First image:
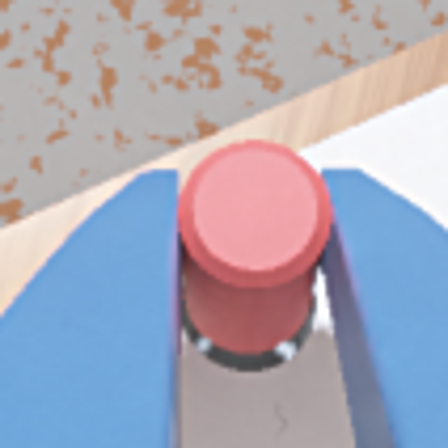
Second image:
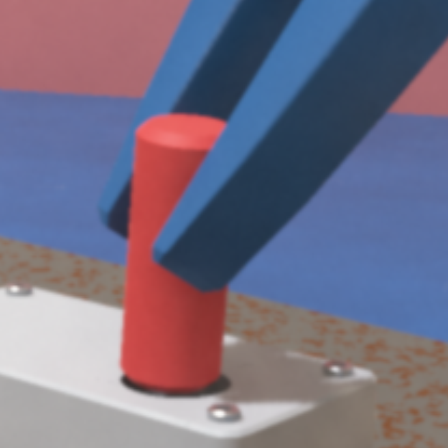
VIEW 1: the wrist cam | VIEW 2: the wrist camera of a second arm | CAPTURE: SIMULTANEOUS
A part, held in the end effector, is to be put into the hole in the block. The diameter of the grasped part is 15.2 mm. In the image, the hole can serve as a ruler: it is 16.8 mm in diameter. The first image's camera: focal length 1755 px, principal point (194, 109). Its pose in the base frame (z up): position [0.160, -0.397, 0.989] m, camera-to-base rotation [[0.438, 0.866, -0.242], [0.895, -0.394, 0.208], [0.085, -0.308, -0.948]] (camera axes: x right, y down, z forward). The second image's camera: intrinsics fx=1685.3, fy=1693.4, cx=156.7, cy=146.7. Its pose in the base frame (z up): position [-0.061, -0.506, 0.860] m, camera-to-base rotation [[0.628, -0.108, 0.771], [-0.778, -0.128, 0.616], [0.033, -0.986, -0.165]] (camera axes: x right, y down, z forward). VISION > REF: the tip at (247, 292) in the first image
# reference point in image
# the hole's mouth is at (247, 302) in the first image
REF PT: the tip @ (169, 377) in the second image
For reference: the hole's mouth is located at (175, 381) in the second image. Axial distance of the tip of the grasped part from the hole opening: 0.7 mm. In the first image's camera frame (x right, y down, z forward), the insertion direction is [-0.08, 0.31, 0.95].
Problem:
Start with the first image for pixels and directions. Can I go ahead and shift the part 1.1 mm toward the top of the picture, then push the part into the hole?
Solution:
No. That move goes the wrong way. Swing the part's top 5 degrees to the right, pivoting on its tip. Shift the part 1.1 mm toward the bottom of the picture. Then push it straight in.
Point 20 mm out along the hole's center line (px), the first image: (268, 264)
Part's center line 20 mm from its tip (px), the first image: (251, 253)
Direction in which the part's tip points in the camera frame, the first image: [0.01, 0.31, 0.95]
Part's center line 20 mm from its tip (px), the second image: (179, 249)
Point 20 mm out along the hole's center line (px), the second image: (180, 250)
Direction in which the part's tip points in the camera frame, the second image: [-0.07, 0.97, 0.25]
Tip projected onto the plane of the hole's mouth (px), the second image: (169, 381)
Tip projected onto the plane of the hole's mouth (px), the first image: (247, 293)
